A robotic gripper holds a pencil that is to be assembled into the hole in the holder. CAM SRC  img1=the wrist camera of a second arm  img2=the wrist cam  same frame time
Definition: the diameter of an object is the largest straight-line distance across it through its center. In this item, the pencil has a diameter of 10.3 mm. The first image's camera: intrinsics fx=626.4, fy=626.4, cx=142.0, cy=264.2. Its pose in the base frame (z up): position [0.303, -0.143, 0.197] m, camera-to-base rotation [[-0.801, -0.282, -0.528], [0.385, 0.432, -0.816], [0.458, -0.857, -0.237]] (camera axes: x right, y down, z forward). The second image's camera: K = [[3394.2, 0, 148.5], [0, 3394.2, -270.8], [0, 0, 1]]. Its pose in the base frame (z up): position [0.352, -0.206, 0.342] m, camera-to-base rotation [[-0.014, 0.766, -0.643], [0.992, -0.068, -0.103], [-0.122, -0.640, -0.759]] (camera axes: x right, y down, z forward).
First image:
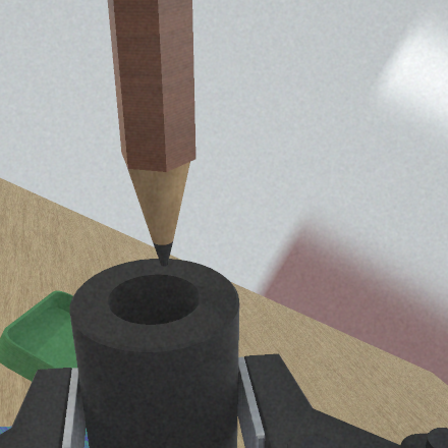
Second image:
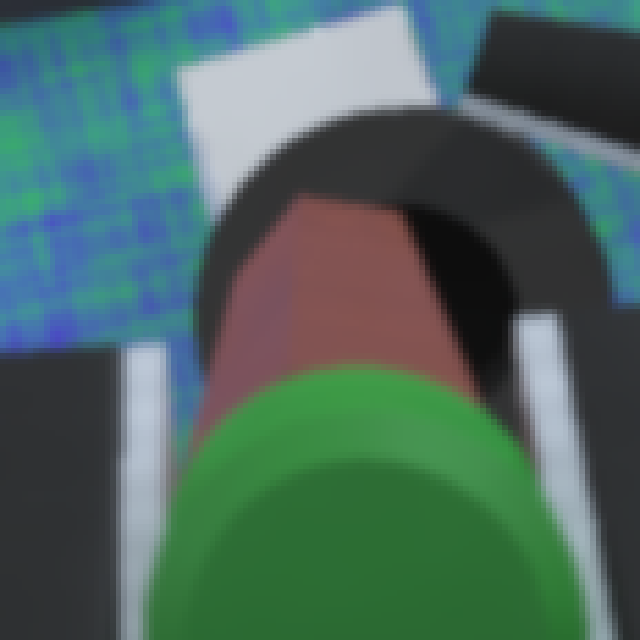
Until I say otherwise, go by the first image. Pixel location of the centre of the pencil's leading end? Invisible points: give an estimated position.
x=164, y=264
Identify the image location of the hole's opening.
x=153, y=298
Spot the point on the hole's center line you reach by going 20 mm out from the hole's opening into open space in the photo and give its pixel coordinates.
x=145, y=164
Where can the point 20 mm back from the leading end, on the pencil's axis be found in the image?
x=156, y=134
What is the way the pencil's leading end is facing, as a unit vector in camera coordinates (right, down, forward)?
[0.07, 0.83, 0.55]
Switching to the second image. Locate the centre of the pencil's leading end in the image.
x=334, y=265
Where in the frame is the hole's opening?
x=403, y=320
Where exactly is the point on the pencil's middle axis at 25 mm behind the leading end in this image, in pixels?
x=337, y=304
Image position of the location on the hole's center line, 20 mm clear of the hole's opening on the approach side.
x=389, y=345
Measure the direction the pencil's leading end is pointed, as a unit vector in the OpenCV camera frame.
[0.05, 0.08, 1.00]
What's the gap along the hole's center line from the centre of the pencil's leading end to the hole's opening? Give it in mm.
2.8 mm
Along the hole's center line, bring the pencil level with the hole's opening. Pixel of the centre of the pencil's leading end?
x=337, y=263
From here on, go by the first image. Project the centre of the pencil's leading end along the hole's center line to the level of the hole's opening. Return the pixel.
x=165, y=280
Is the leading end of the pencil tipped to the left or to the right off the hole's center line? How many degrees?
0 deg
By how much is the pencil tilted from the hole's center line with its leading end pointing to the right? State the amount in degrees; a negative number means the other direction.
0
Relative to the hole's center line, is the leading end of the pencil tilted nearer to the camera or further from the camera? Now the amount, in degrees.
4 deg further
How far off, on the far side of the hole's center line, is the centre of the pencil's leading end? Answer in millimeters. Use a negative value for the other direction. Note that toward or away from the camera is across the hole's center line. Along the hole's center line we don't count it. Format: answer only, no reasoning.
4.6
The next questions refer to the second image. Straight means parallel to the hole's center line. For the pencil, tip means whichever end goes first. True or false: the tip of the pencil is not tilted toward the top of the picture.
False
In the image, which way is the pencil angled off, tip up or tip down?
Tip up
